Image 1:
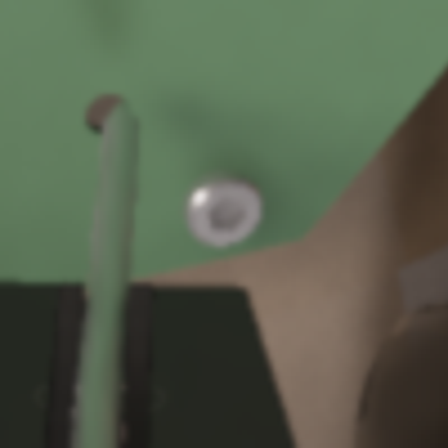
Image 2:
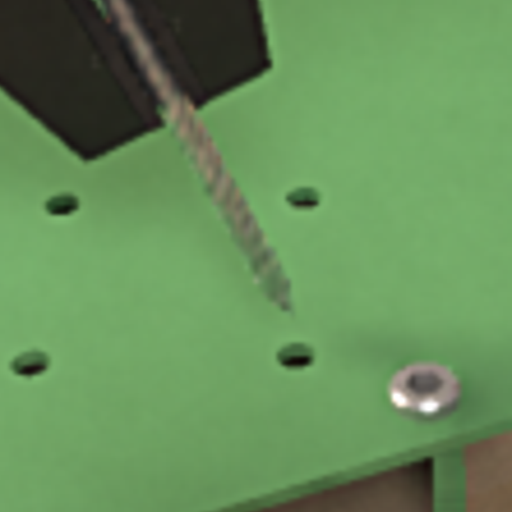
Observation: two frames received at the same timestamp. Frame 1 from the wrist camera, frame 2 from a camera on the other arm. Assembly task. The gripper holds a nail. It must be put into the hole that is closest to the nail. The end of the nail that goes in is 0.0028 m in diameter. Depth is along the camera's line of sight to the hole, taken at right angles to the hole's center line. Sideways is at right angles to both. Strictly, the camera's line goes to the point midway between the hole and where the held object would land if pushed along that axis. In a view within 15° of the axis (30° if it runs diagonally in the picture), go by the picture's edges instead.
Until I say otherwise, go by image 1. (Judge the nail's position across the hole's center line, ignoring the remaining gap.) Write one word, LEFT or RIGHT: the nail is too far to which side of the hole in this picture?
RIGHT

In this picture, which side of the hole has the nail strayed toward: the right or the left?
It has strayed toward the right.

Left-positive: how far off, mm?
-1.6 mm

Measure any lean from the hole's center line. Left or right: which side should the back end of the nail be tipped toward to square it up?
Right

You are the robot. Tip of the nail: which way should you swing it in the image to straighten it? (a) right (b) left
b

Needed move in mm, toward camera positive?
-1.8 mm

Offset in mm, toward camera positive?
1.8 mm
